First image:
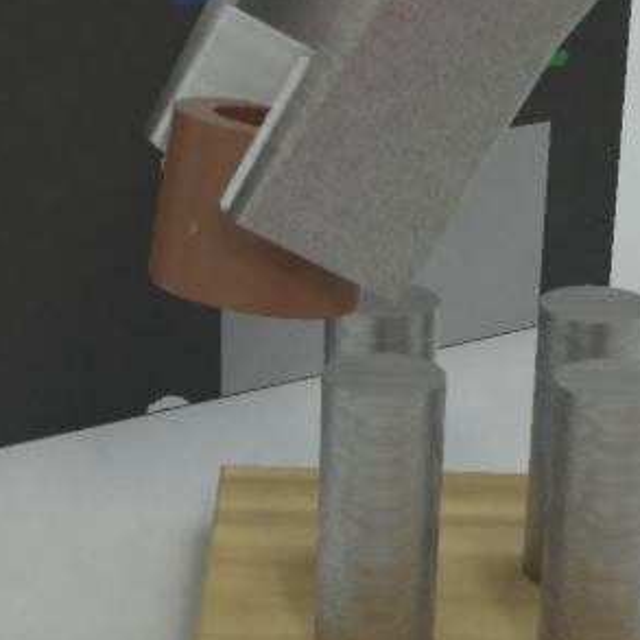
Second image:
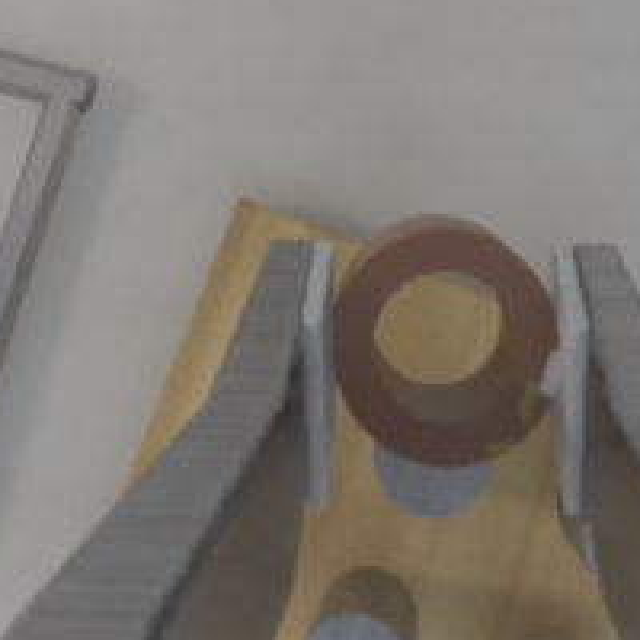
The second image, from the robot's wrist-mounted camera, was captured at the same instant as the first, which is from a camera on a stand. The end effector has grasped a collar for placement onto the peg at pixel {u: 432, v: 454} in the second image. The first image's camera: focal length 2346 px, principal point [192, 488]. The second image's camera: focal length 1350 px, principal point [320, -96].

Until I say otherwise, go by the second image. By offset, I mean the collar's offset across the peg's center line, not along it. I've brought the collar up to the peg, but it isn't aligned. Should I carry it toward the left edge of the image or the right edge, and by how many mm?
The left edge, 0.7 mm
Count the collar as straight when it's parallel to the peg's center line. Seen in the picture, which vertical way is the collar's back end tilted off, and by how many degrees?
Down, 10°
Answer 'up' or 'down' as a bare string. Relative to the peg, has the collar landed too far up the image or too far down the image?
up
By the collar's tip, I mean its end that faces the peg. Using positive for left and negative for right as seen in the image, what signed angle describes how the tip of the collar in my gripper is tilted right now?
3°
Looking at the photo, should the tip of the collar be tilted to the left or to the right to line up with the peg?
To the right.
